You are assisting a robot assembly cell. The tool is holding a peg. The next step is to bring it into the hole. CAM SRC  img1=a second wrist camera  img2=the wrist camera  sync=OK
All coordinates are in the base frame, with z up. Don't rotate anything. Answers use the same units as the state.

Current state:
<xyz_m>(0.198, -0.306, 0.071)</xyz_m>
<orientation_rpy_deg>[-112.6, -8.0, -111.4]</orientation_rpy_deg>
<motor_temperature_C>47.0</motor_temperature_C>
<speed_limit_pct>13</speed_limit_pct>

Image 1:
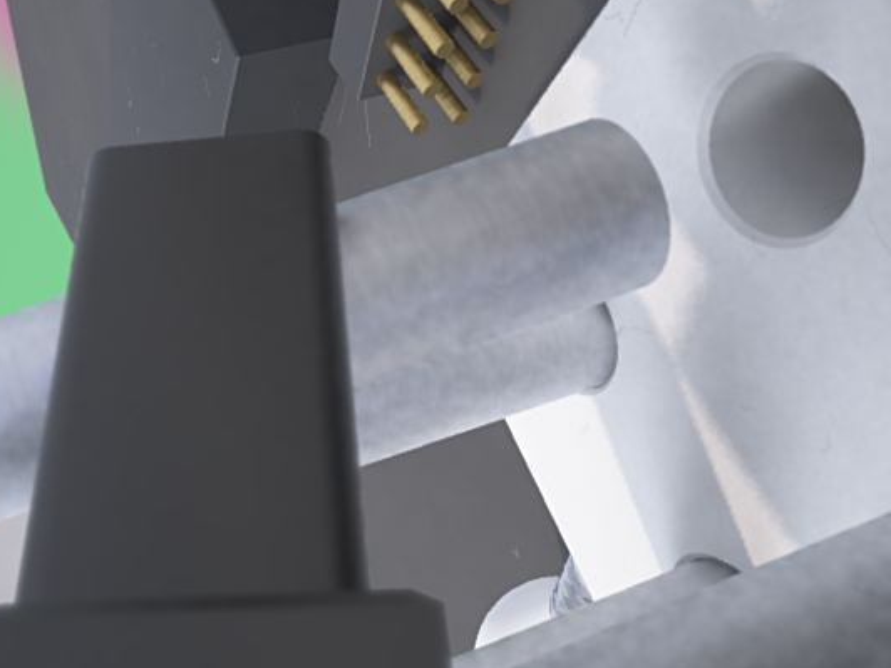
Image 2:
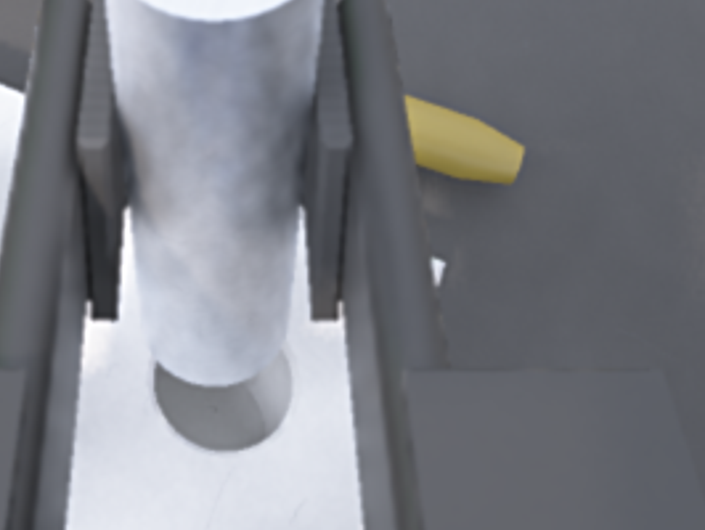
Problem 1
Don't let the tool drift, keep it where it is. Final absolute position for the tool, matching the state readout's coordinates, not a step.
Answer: (0.198, -0.306, 0.071)
